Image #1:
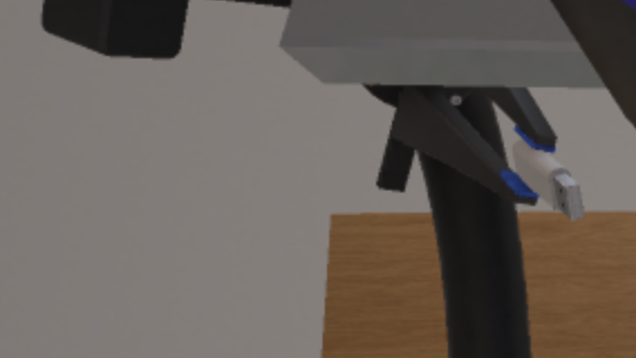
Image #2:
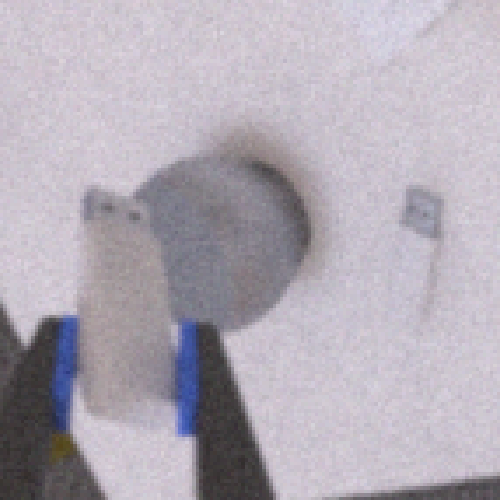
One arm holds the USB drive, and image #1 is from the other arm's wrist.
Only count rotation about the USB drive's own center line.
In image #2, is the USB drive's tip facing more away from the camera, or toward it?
Away
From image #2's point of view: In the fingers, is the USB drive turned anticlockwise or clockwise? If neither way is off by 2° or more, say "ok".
Clockwise
